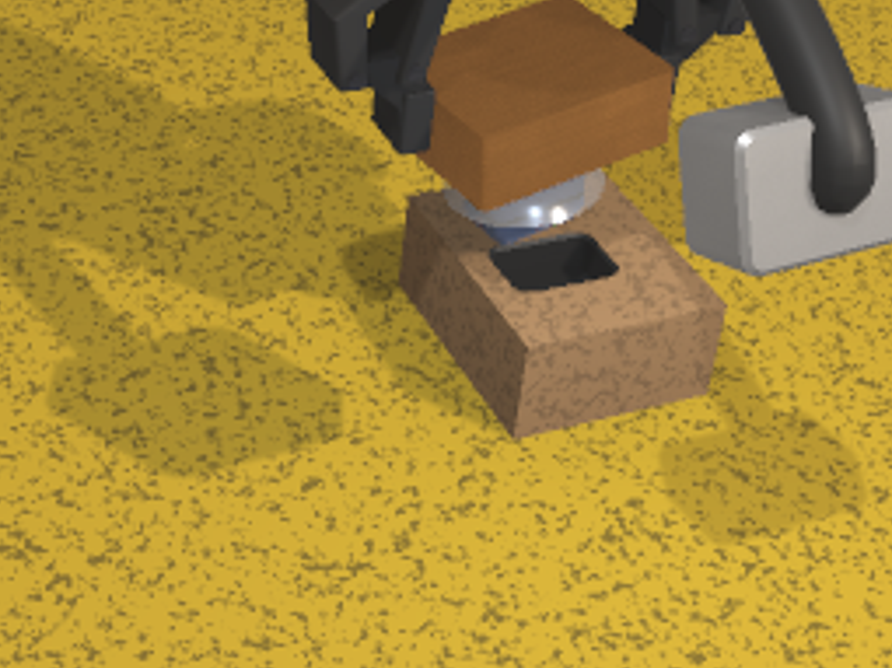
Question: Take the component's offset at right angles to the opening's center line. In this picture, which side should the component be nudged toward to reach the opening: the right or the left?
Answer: It should be nudged toward the right.
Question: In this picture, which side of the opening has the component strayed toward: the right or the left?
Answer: It has strayed toward the left.
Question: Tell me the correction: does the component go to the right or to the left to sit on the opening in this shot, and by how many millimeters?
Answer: To the right, 9.7 millimeters
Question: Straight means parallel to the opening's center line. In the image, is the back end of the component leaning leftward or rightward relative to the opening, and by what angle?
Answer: Leftward, 6°
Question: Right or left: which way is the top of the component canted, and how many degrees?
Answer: Left, 6 degrees
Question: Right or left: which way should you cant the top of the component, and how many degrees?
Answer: Right, 6 degrees
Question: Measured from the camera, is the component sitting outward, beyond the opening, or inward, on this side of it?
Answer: Outward
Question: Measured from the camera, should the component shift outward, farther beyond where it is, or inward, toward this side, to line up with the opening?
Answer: Inward
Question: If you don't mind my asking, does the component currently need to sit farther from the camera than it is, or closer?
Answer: closer
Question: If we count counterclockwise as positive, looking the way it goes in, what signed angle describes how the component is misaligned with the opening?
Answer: 8°
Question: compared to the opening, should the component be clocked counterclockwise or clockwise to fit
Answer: clockwise
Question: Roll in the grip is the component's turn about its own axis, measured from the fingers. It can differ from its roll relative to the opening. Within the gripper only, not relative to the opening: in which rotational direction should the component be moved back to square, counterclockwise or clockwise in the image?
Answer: Clockwise
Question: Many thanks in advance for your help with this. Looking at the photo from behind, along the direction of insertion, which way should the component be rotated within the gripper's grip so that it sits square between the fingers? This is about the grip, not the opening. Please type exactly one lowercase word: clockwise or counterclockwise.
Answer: clockwise
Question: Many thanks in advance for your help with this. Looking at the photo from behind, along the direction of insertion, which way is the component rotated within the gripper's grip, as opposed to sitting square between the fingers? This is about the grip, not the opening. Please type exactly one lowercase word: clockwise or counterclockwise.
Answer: counterclockwise
